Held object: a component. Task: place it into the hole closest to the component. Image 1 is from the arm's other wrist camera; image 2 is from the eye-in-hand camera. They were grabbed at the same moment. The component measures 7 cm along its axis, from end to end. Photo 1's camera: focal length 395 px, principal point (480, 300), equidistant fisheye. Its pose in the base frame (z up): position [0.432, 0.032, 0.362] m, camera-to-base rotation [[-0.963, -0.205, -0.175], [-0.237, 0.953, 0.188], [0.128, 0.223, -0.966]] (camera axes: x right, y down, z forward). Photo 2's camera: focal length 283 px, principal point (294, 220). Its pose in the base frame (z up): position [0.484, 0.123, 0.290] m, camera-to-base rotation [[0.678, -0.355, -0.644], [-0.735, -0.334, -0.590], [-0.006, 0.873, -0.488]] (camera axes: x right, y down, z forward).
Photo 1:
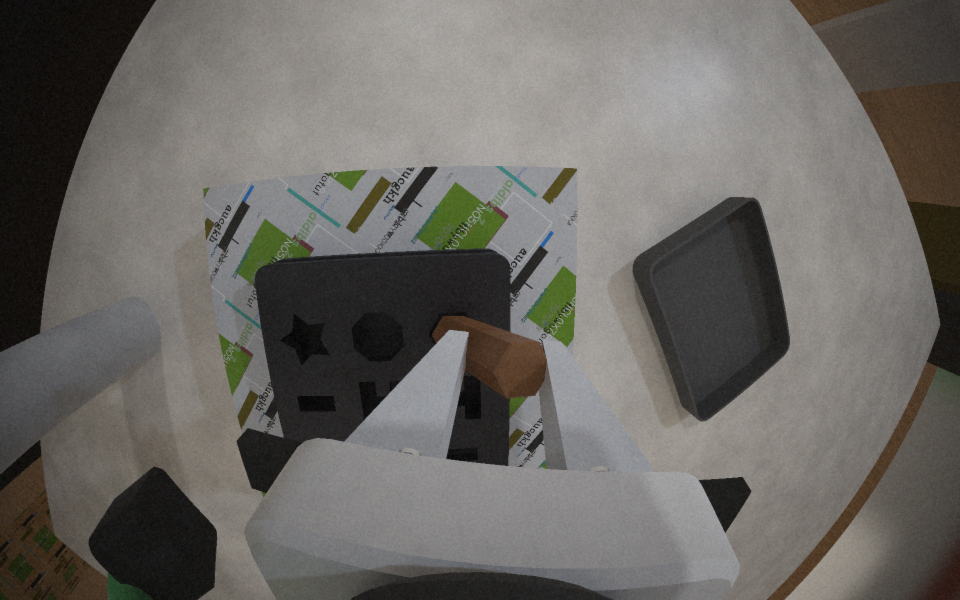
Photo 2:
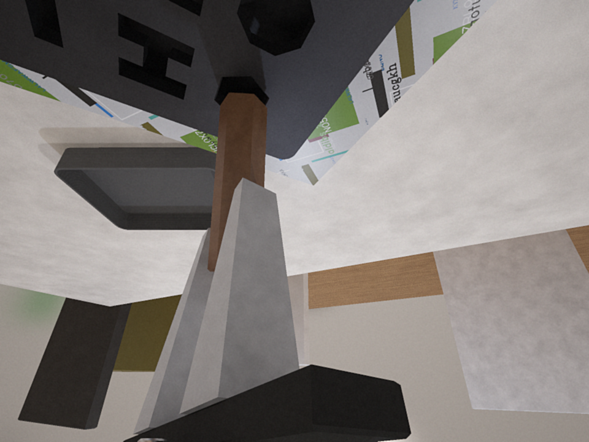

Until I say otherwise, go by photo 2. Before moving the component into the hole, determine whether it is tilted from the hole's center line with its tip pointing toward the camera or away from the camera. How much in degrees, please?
Toward, 16°
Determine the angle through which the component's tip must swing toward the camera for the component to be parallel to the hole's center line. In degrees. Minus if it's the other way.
-16
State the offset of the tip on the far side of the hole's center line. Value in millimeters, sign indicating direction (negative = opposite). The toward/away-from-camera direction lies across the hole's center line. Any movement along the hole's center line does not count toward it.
-0.6
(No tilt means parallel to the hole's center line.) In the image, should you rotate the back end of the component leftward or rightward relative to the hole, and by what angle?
Leftward, 4°
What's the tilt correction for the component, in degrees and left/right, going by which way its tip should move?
4° right
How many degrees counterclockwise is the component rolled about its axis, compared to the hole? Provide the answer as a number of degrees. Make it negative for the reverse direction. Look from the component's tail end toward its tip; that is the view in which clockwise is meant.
-6
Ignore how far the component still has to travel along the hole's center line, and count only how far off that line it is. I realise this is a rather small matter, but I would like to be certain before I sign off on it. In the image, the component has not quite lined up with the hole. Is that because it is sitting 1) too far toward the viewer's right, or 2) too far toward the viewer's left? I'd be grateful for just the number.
1
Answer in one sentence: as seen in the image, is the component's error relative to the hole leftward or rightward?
Its error is rightward.
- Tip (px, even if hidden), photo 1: (452, 334)
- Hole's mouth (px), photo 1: (453, 333)
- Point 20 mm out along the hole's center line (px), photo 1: (456, 348)
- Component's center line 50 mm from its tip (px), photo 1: (497, 357)
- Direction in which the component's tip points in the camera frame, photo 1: [-0.37, -0.08, 0.92]
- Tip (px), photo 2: (244, 105)
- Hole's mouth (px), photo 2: (241, 98)
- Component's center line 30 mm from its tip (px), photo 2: (240, 171)
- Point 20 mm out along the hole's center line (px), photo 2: (236, 132)
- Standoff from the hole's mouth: 4.2 mm
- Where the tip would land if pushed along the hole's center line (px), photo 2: (244, 98)
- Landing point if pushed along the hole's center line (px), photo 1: (451, 331)
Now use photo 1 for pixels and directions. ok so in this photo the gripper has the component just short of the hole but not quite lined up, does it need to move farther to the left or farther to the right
farther to the right
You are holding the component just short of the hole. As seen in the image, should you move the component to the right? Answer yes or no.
Yes
